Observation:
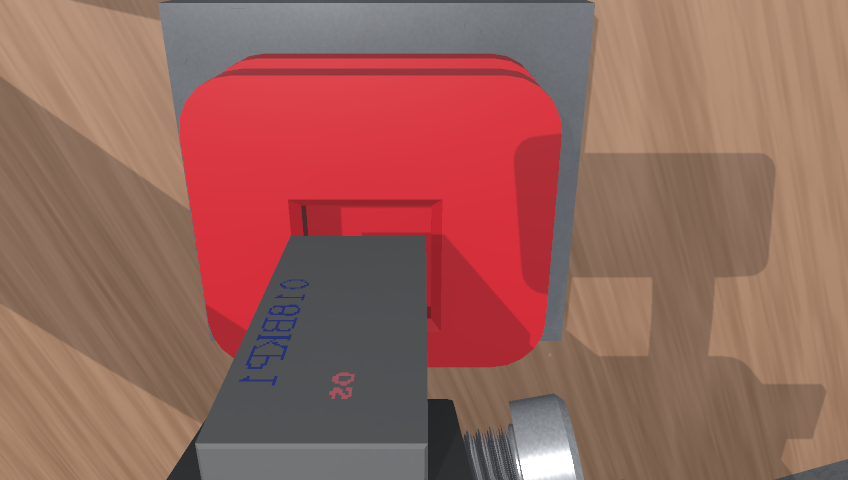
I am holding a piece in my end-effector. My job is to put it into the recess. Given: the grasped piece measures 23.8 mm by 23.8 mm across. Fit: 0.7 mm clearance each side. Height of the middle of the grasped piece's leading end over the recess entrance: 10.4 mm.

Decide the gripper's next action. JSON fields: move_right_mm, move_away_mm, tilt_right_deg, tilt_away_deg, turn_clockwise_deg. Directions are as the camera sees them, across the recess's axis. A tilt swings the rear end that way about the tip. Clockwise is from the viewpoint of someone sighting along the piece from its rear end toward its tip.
{"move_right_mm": 0.4, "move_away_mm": -0.1, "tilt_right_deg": 0, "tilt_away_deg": 0, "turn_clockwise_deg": 0}

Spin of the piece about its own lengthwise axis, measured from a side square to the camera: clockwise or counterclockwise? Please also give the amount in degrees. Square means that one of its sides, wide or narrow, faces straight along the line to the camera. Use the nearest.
11.1 degrees counterclockwise
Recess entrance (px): (367, 268)
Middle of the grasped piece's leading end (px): (361, 294)
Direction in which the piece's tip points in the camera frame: [0.00, -0.40, 0.91]
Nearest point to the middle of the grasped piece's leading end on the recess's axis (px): (363, 294)
